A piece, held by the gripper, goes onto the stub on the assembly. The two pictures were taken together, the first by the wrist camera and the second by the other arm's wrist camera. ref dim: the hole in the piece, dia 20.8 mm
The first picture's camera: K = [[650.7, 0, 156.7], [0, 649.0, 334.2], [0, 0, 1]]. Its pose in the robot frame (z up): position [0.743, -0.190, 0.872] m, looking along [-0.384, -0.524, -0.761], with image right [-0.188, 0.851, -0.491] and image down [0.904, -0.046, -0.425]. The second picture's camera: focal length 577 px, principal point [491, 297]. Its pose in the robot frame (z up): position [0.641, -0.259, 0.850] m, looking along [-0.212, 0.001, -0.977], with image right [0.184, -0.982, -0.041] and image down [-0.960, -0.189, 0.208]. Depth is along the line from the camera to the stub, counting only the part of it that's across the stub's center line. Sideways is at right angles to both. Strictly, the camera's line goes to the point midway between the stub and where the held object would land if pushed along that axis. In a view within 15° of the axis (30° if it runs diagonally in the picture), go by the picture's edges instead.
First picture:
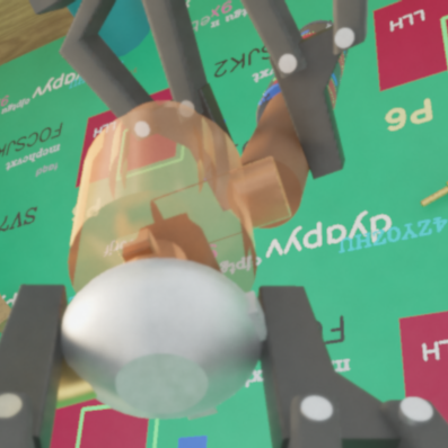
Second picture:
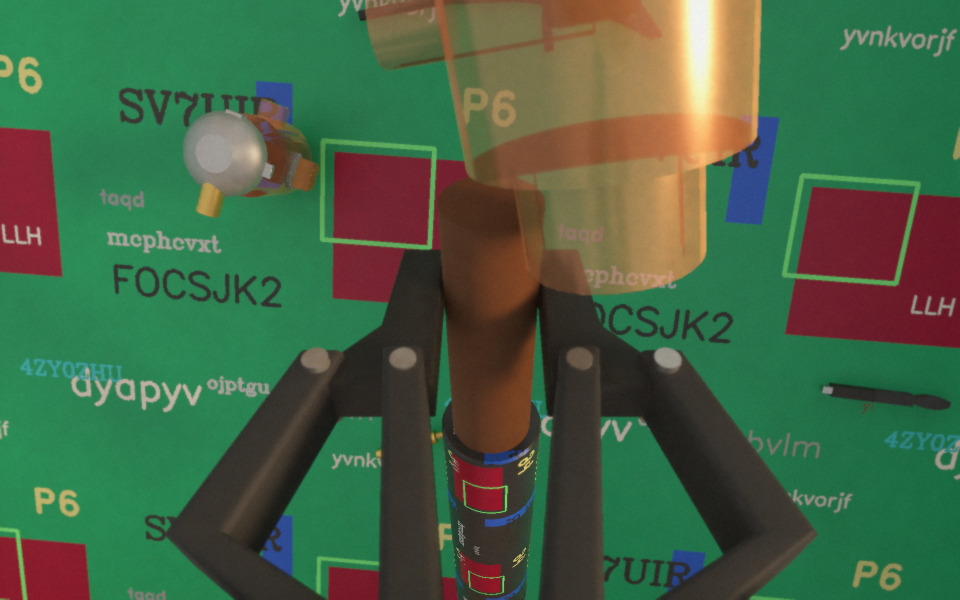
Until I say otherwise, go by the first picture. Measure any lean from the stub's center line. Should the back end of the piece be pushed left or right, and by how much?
Left, 18°

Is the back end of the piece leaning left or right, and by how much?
Right, 18°

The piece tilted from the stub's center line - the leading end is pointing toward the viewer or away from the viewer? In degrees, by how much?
1 deg toward

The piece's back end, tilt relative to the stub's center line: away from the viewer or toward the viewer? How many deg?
1 deg away
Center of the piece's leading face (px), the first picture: [163, 148]
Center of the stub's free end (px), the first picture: [263, 194]
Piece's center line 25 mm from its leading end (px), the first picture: [162, 200]
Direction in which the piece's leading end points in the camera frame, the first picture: [0.01, -0.70, 0.71]
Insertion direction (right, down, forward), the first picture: [0.28, -0.57, 0.77]
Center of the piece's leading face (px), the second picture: [613, 255]
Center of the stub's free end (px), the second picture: [491, 201]
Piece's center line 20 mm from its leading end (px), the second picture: [601, 123]
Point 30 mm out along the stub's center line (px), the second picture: [491, 33]
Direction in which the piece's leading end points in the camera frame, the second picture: [0.17, 0.89, 0.43]
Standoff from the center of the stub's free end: 4.4 mm
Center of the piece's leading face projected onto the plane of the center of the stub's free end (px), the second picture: [609, 277]
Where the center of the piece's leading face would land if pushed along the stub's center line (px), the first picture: [167, 142]
